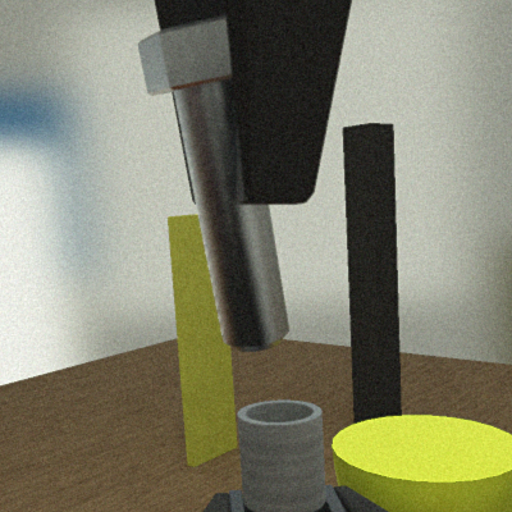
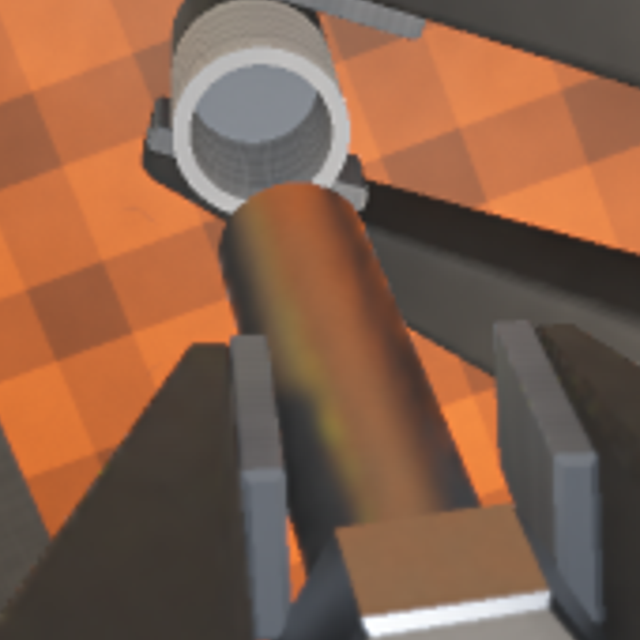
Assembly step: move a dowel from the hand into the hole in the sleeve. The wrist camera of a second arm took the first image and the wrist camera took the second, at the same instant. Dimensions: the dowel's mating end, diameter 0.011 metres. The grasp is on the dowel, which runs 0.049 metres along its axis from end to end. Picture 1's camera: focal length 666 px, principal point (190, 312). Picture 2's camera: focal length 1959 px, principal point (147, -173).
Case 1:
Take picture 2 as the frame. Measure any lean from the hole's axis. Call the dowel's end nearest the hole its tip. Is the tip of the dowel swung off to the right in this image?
No.

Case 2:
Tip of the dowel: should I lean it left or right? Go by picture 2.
Right.

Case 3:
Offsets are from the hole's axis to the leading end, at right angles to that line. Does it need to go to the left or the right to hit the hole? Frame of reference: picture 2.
left

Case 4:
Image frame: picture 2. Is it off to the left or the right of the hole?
right

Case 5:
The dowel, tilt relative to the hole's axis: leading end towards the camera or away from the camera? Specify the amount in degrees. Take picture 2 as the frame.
Towards, 10.5°

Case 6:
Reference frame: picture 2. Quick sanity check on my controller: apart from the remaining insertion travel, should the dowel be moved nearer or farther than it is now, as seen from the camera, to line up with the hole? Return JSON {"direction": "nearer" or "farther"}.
{"direction": "nearer"}
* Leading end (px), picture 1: (257, 342)
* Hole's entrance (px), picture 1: (279, 411)
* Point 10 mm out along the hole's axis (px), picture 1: (275, 354)
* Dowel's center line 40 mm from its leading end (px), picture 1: (211, 89)
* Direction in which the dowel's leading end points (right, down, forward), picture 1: [0.20, 0.93, 0.30]
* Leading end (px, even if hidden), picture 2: (288, 237)
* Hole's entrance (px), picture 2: (261, 133)
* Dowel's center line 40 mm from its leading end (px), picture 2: (422, 621)
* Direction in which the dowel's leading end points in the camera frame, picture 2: [-0.12, -0.33, 0.94]
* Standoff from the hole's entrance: 13 mm
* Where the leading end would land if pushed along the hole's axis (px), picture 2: (278, 177)
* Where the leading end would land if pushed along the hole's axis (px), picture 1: (261, 417)
